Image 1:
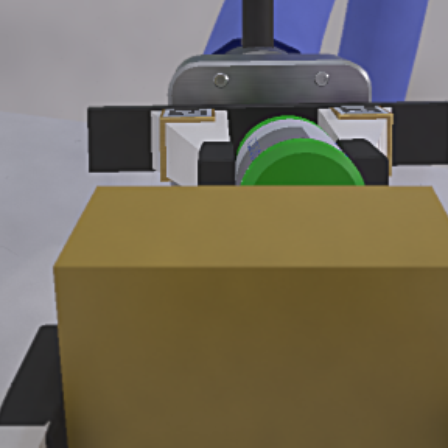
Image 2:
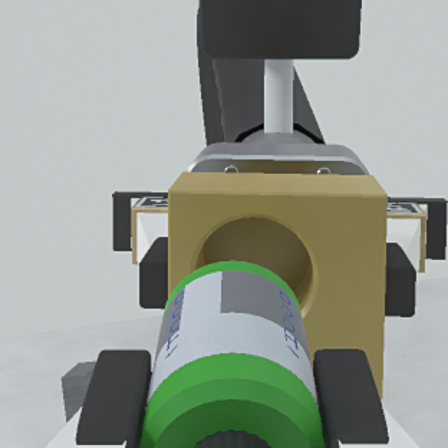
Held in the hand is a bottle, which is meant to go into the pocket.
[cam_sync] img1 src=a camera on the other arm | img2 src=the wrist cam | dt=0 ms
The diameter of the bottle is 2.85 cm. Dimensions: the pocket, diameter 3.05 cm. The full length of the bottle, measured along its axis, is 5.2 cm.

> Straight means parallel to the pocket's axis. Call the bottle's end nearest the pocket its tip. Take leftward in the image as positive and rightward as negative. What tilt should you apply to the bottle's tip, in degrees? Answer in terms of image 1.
5°
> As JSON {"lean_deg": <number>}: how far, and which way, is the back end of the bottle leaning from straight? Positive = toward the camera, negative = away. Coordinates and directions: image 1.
{"lean_deg": -9}
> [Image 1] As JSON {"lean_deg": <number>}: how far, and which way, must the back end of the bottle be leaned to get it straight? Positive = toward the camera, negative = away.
{"lean_deg": 9}
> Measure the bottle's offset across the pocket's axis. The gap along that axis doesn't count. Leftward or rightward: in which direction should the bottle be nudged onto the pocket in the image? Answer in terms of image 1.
Leftward
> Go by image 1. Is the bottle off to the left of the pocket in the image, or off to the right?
It's off to the right.
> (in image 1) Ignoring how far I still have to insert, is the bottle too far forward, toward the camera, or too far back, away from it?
It's too far forward.
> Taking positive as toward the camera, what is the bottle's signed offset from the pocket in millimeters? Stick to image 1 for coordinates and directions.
+1.7 mm
